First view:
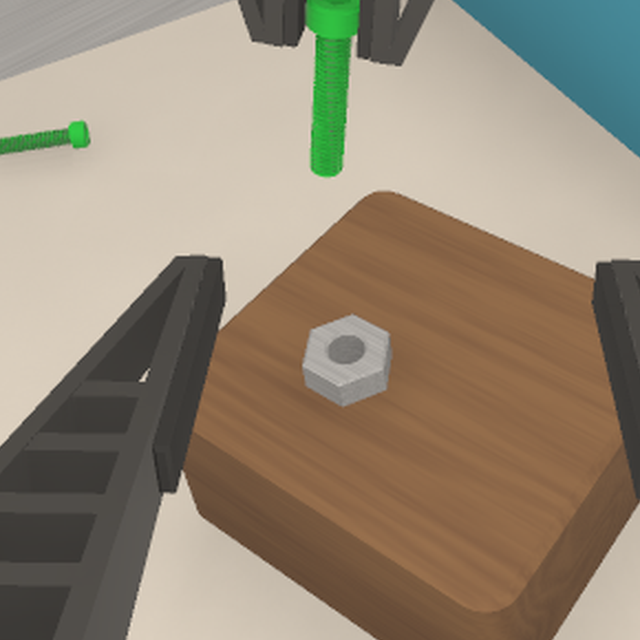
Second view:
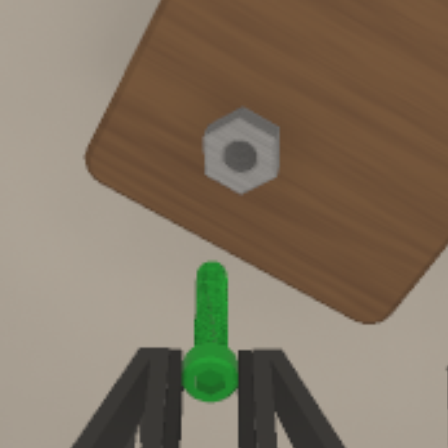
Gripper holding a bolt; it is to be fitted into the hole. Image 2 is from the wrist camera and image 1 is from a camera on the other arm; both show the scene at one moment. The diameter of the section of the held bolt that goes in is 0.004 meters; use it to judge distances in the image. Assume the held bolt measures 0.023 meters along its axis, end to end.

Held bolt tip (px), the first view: (326, 167)
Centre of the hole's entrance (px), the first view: (346, 347)
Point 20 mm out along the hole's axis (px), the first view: (330, 245)
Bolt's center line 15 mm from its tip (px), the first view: (332, 62)
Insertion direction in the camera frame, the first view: [0.07, 0.75, 0.66]
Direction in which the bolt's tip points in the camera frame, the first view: [-0.09, 0.74, 0.67]
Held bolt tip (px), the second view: (211, 273)
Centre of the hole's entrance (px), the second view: (239, 158)
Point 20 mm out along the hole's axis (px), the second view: (219, 217)
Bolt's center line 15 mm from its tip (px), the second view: (210, 339)
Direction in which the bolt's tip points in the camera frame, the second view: [0.02, -0.52, 0.85]
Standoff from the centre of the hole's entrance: 33.8 mm
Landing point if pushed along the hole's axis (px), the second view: (247, 162)
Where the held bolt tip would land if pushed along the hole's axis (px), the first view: (354, 352)
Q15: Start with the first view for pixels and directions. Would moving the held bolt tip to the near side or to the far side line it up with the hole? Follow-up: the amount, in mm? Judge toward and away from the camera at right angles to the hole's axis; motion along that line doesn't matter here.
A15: 1.1 mm to the far side
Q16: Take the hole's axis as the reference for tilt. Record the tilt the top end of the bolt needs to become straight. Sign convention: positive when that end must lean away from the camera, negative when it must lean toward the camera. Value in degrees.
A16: 2°
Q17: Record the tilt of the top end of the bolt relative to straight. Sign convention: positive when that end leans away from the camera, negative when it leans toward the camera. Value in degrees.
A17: -2°
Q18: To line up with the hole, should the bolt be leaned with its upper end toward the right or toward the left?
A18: Its upper end should be leaned toward the left.
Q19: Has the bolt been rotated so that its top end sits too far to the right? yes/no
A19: yes
